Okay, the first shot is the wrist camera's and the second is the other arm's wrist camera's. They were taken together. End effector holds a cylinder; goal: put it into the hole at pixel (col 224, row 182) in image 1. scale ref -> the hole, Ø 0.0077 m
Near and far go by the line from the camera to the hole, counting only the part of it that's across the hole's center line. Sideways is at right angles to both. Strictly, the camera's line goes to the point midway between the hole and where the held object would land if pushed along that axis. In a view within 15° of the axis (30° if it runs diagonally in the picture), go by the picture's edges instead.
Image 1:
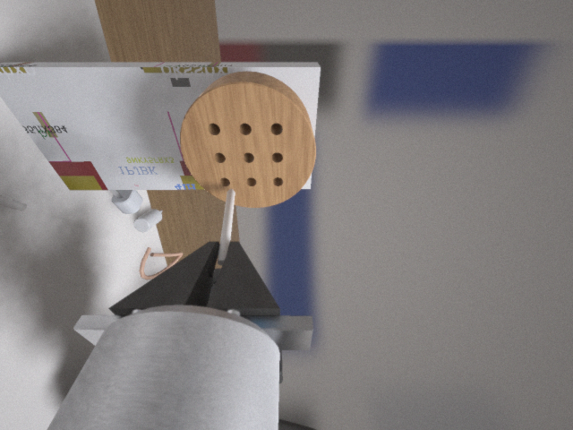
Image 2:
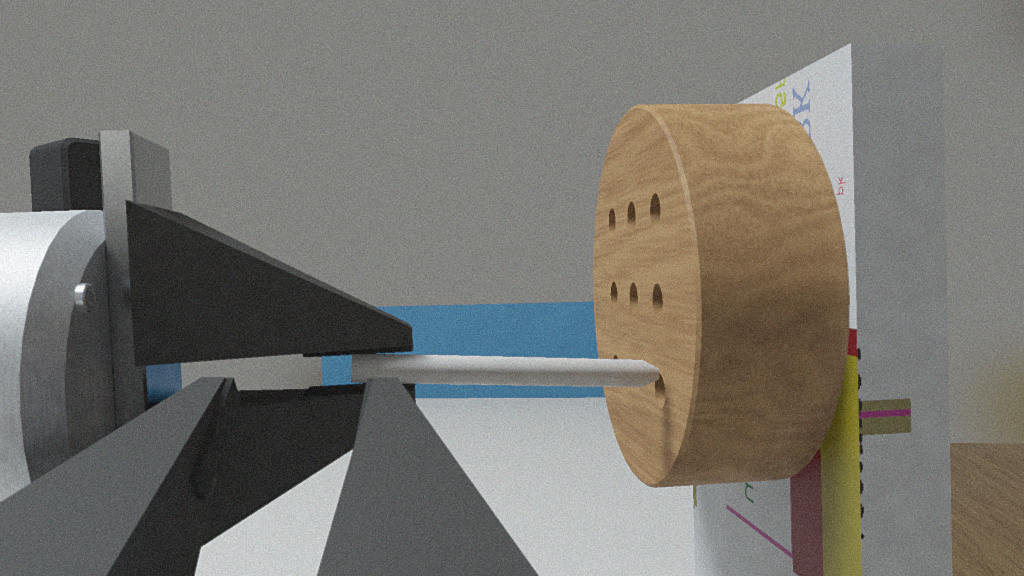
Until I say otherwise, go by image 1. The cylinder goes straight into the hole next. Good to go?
Not yet. Tilt the cylinder's tail end 6 degrees left and 3 degrees towards the camera, pivoting on its tip. Move the cylinder 6 mm left and 3 mm towards the camera. Then push it straight in.
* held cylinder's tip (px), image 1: x=231, y=189
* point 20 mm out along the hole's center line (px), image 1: x=219, y=198
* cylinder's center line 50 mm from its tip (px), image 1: x=225, y=243
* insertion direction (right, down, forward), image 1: [-0.01, -0.66, 0.75]
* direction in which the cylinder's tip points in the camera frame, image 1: [-0.09, -0.72, 0.69]
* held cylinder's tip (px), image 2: x=657, y=373
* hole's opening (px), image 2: x=659, y=390
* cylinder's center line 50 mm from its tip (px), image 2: x=422, y=369
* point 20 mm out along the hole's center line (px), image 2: x=570, y=394
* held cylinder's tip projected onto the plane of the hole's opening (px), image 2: x=666, y=373
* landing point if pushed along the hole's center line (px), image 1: x=231, y=188

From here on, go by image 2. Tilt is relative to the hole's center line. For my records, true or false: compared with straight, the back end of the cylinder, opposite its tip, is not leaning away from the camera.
True

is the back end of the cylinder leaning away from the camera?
no
